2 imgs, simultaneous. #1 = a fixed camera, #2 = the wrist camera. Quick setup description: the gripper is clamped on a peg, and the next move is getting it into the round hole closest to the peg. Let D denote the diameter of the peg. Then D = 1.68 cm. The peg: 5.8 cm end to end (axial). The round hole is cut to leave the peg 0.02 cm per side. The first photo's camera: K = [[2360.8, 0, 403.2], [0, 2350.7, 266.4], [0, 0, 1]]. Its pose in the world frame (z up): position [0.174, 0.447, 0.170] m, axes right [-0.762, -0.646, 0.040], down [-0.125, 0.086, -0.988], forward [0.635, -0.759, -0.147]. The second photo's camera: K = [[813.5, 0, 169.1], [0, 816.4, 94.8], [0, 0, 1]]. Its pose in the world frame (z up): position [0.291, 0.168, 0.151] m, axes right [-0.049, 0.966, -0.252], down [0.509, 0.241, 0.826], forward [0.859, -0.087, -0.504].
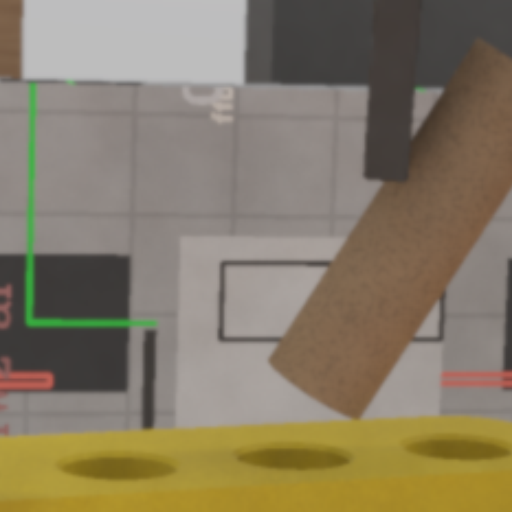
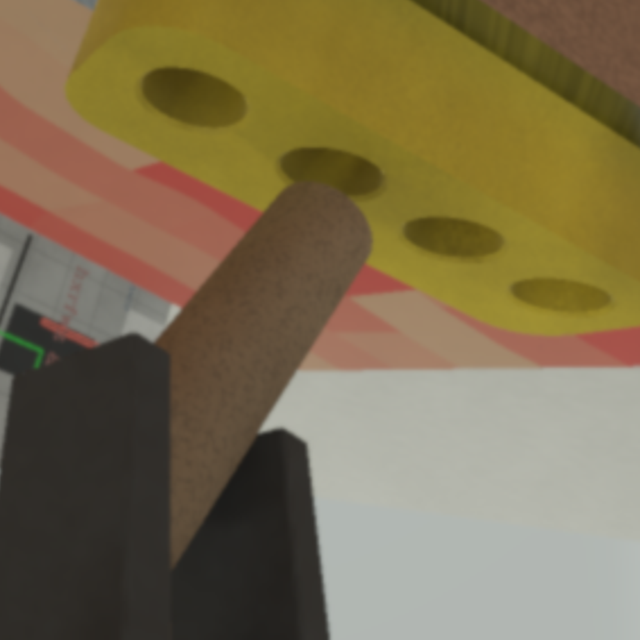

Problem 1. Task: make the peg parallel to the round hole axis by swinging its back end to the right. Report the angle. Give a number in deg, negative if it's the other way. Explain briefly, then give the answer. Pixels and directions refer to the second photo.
Leading end at (321, 227)
30 mm back along its center line: (227, 355)
If it were straight, that would be at (286, 425)
The difference has a component of 68.0 px to the left
At about 7.55 px/mm, that's 68.0 / 7.55 = 9.0 mm
Its back end leans asin(9.0 / 30) = 17° that way, so its leading end points to the right
=> 17
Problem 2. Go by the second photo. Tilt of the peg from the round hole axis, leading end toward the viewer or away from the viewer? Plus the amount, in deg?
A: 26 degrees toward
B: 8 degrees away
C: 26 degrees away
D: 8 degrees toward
C
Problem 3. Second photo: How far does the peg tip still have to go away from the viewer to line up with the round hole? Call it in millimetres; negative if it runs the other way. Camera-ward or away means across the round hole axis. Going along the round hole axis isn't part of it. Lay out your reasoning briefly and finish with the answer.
The second photo: leading end at (321, 227), round hole at (330, 176)
The first photo: leading end at (314, 389), round hole at (293, 455)
Let g be the gap along the axis, d the offset away from the second photo's camera, and s the offset to the right in the second photo
s ≈ 0.0 mm
In the second photo it looks 8.2 mm out along the axis: 0.89 g + 0.46 d = 8.2
In the first photo it looks 2.8 mm across the axis (right is positive): -0.82 d - 0.57 s = 2.8
Solving: g = 11.0 mm, d = -3.4 mm
=> 3.4
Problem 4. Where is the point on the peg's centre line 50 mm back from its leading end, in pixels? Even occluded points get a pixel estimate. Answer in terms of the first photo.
(493, 114)
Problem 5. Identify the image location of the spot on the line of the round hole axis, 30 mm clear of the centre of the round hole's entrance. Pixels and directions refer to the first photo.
(300, 263)
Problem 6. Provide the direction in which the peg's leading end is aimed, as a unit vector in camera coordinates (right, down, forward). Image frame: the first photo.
[-0.54, 0.83, 0.09]
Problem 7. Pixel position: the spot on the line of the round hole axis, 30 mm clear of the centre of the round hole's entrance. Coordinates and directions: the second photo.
(299, 353)
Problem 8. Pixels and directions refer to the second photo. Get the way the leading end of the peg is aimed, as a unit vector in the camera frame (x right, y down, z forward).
[0.54, -0.44, 0.72]
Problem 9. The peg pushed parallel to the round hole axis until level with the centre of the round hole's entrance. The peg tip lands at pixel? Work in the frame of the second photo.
(331, 166)
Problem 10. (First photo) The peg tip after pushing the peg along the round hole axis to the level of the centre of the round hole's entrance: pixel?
(311, 458)
